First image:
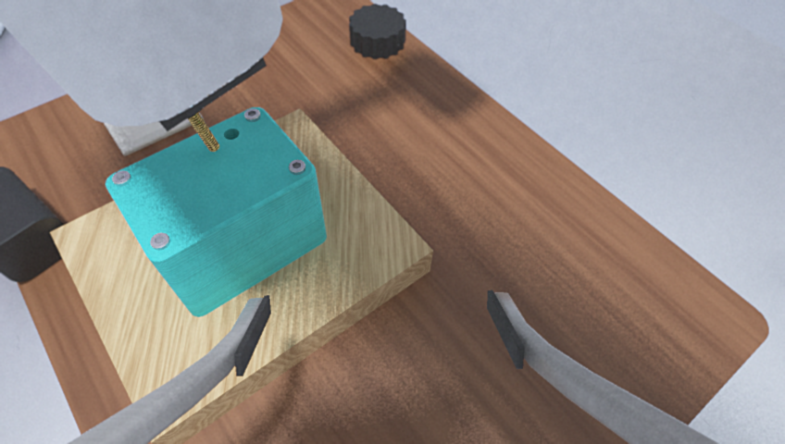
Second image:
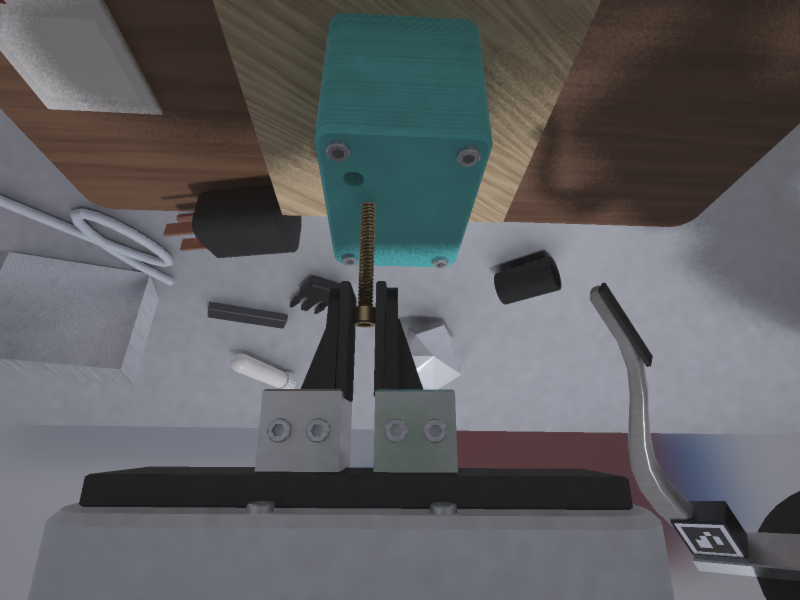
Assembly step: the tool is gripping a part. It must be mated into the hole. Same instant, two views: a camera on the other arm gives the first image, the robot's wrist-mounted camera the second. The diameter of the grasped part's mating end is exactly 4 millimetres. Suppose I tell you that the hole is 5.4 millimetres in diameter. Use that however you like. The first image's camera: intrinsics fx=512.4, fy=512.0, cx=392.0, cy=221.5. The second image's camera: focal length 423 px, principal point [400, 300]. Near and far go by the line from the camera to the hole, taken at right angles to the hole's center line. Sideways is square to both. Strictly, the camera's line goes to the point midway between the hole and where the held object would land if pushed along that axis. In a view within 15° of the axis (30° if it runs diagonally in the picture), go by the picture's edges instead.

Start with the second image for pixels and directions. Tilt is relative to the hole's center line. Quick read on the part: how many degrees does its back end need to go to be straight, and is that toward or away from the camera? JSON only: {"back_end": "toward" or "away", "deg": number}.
{"back_end": "toward", "deg": 8.2}

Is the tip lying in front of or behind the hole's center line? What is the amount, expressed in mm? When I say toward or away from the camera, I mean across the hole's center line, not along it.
Behind, 7.8 mm

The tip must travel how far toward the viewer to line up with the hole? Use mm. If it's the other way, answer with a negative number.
7.8

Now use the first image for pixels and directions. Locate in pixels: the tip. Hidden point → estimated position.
[214, 147]

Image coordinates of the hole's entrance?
[231, 133]

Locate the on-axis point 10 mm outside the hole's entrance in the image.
[224, 113]

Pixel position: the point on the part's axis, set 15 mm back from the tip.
[195, 119]

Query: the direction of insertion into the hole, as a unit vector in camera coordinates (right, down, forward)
[-0.02, 0.55, 0.83]

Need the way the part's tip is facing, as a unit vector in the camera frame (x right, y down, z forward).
[0.09, 0.47, 0.88]

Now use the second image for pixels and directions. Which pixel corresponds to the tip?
[368, 205]

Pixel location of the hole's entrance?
[353, 179]

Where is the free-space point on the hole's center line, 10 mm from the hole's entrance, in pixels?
[351, 211]

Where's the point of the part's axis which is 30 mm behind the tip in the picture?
[365, 311]

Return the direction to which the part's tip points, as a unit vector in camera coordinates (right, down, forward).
[0.00, -0.95, 0.30]

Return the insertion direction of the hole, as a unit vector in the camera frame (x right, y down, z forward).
[0.01, -0.90, 0.44]

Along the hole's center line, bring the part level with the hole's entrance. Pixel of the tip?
[368, 200]

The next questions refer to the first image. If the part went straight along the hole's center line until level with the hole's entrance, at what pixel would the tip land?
[215, 150]
